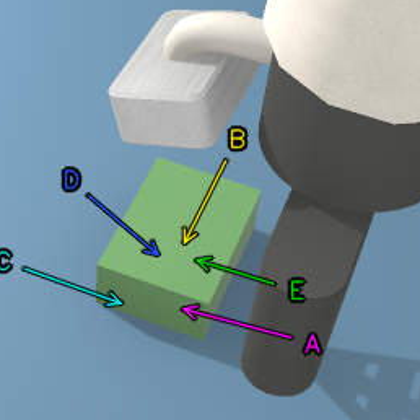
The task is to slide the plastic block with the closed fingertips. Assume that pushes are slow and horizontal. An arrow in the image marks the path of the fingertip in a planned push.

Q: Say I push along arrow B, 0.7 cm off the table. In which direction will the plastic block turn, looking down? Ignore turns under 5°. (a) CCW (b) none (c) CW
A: b
